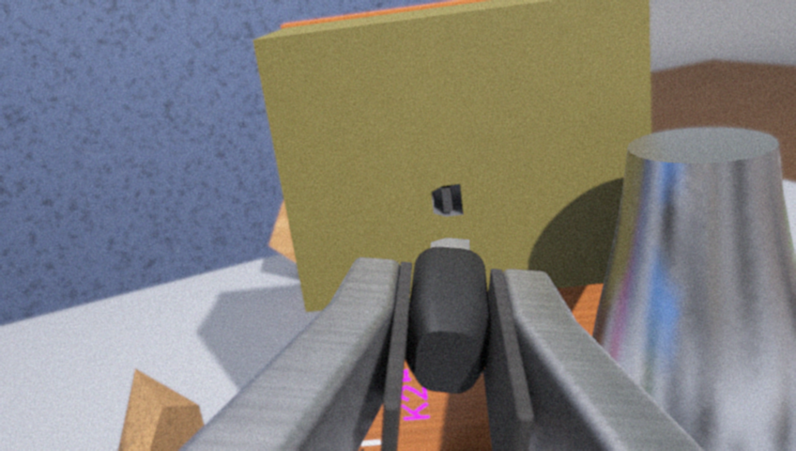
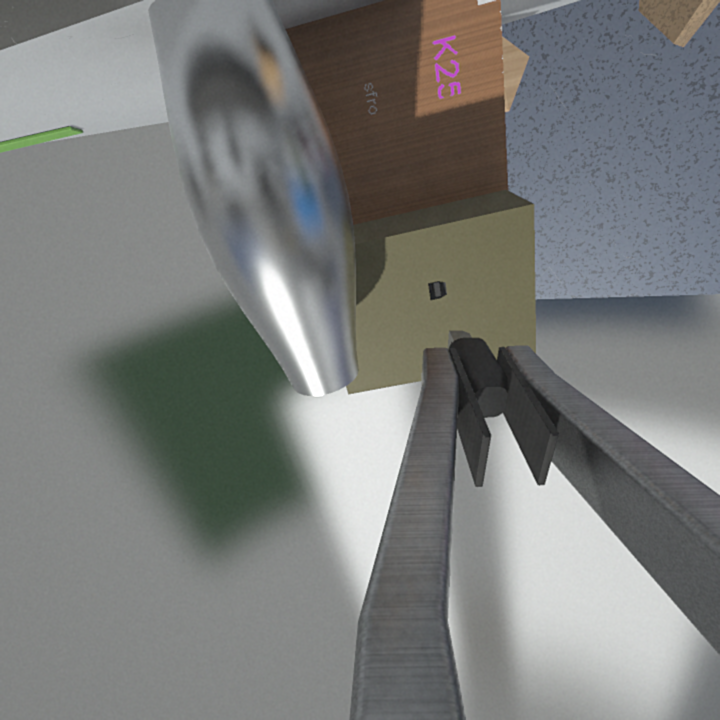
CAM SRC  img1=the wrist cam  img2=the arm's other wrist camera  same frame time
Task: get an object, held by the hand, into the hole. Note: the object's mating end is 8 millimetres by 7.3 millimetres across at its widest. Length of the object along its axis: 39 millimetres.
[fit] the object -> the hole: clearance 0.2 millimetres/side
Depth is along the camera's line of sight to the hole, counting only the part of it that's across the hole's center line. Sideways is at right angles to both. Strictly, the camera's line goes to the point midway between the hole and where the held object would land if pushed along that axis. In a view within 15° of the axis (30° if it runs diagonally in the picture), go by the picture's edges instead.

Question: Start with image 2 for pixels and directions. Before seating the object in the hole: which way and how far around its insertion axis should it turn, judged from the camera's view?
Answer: counterclockwise 11°
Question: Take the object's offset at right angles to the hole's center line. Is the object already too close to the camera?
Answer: No
